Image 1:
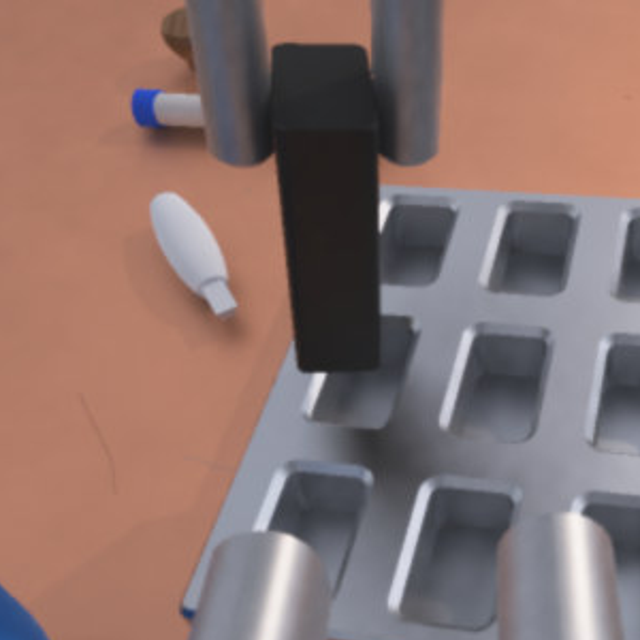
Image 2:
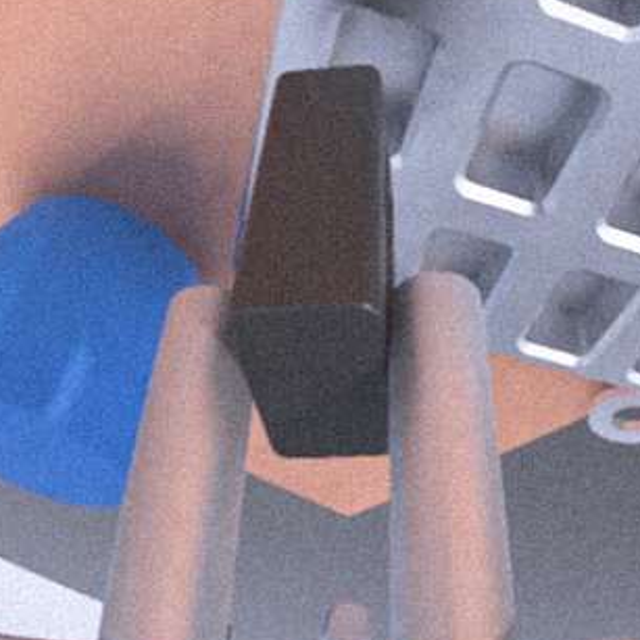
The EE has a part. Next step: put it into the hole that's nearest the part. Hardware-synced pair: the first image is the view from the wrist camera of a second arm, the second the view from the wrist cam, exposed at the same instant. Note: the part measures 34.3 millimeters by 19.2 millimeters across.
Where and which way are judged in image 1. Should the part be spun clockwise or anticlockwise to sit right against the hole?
clockwise

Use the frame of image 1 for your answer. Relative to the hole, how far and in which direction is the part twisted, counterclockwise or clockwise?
It's twisted 19° counterclockwise.

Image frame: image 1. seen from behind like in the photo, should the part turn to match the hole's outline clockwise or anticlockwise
clockwise

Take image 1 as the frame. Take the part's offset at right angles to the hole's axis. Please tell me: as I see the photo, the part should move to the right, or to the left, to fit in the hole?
To the right

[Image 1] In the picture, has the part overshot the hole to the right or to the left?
It has overshot to the left.

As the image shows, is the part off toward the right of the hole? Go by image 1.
No

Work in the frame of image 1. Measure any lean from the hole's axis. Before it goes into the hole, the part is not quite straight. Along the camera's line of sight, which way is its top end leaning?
Away from the camera

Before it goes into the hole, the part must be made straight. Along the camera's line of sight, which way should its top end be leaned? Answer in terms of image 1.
Toward the camera

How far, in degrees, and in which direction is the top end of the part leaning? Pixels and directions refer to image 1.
10° to the right

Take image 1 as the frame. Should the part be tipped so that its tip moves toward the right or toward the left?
Its tip should move toward the right.

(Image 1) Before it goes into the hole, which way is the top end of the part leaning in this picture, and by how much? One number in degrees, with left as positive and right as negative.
-10°
